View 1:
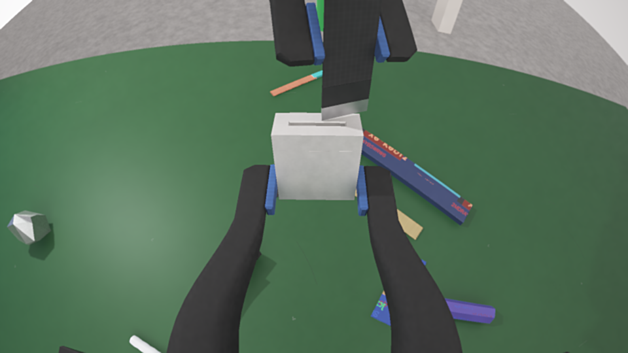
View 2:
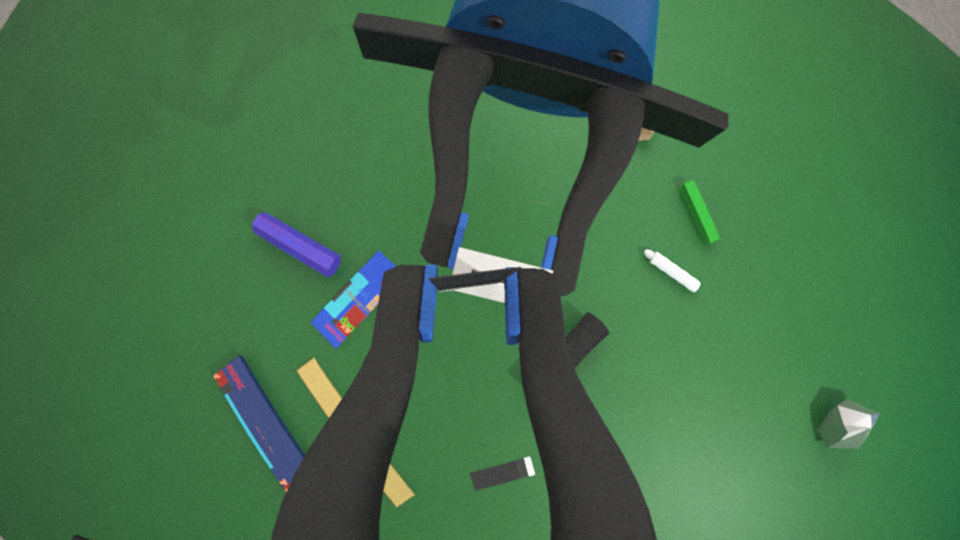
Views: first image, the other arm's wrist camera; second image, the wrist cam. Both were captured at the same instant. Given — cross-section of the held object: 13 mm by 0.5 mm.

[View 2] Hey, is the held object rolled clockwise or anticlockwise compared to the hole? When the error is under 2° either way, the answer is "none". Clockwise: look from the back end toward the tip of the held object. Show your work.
Across its tip, its midline runs from [439, 290] to [495, 283]
Matched to the hole, that would run from [440, 280] to [495, 293]
So it's rolled about 21° anticlockwise
Answer: Anticlockwise
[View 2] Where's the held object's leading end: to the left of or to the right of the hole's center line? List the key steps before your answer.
Tip at [467, 287], hole at [501, 280]
Gap along the axis ≈ 0.5 mm
Pushed straight in, it lands at [467, 287]
Its miss has a component of 33.6 px to the left
Scale that way ≈ 4.37 px/mm
Offset = 33.6 / 4.37 = 7.7 mm
Answer: Left
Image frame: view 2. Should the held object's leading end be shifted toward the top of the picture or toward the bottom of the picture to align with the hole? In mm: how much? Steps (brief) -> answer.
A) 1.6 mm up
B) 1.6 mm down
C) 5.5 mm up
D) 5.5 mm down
Tip at [467, 287], hole at [501, 280]
Gap along the axis ≈ 0.5 mm
Pushed straight in, it lands at [467, 287]
Its miss has a component of 7.1 px toward the bottom of the picture
Scale that way ≈ 4.37 px/mm
Offset = 7.1 / 4.37 = 1.6 mm
Answer: A
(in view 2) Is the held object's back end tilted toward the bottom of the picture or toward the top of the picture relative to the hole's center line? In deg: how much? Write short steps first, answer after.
Tip at [467, 287]
30 mm back along its center line: [472, 278]
If it were straight, that would be at [469, 296]
The difference has a component of 18.1 px toward the top of the picture
At about 6.16 px/mm, that's 18.1 / 6.16 = 2.9 mm
Its back end leans asin(2.9 / 30) = 6° that way, so its tip points toward the bottom of the picture
Answer: Up, 6°
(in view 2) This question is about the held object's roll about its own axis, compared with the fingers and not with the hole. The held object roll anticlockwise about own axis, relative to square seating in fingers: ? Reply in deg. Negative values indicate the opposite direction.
9
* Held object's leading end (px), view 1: [344, 115]
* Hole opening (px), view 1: [317, 123]
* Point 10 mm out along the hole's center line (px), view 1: [317, 88]
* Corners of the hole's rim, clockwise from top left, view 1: [289, 121], [345, 122], [345, 125], [289, 125]
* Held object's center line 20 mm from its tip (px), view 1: [350, 46]
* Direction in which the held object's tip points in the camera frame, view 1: [0.00, 0.63, 0.78]
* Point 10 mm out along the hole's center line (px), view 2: [505, 281]
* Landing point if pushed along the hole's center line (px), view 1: [344, 116]
